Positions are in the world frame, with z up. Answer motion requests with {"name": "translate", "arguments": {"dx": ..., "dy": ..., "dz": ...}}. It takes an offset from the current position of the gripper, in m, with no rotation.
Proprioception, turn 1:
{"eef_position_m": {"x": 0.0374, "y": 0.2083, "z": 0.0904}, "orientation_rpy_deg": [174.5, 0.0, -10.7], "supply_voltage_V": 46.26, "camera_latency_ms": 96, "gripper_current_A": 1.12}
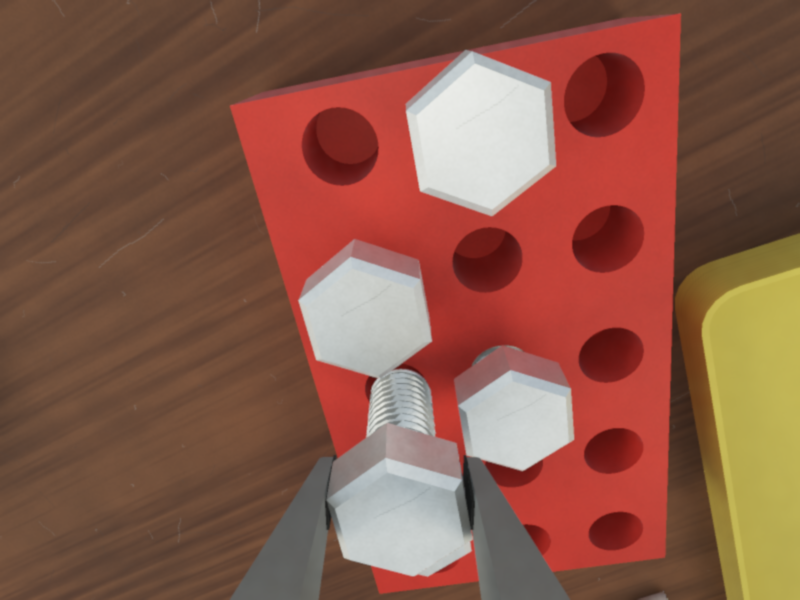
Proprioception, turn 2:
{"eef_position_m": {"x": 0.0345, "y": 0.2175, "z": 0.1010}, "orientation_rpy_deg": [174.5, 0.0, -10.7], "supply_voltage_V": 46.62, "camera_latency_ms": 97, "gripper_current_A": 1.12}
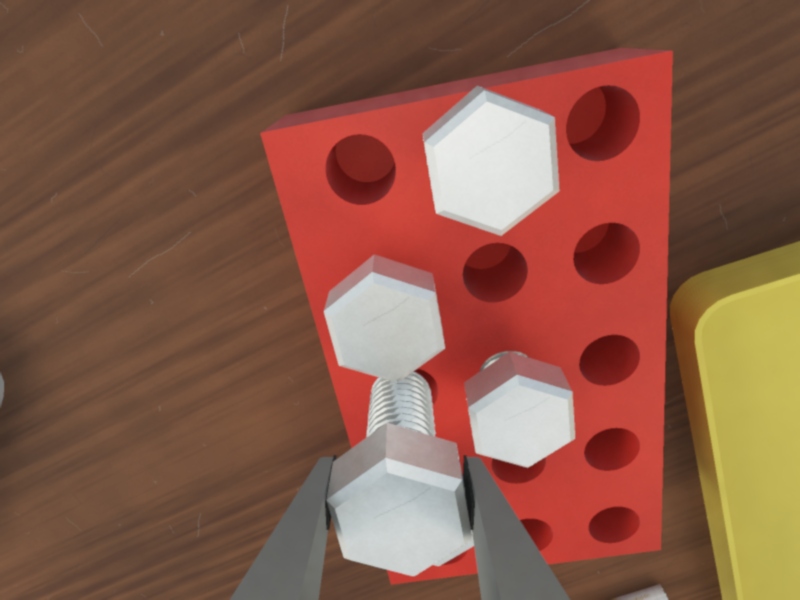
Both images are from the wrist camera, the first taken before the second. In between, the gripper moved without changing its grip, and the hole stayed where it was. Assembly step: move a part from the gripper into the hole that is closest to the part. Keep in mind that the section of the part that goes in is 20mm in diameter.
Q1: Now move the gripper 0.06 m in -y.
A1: {"name": "translate", "arguments": {"dx": 0.0000, "dy": -0.0600, "dz": 0.0000}}
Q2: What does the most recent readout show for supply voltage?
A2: 46.62 V
